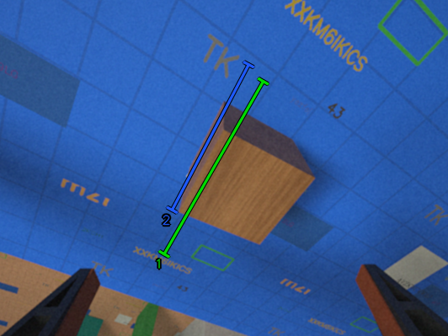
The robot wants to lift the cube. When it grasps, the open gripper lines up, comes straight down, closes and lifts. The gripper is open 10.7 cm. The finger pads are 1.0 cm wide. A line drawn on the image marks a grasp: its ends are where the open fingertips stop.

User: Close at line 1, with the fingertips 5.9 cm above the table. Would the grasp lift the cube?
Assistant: No
